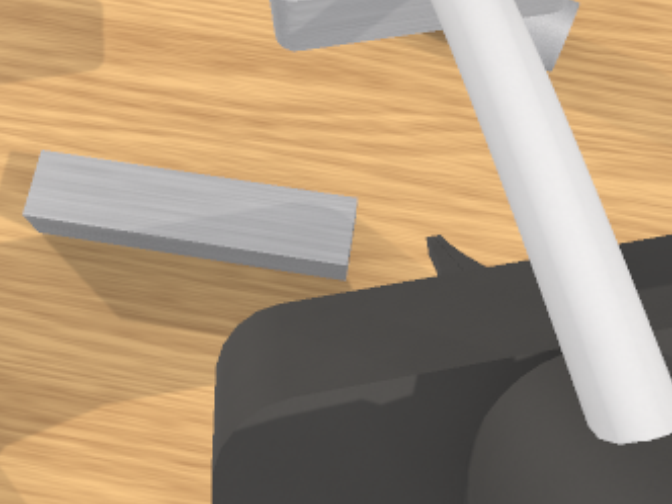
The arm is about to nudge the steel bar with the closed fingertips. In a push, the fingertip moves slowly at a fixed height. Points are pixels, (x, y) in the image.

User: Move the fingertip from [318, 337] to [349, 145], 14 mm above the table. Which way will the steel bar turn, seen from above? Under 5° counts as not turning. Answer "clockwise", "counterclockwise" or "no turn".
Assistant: counterclockwise
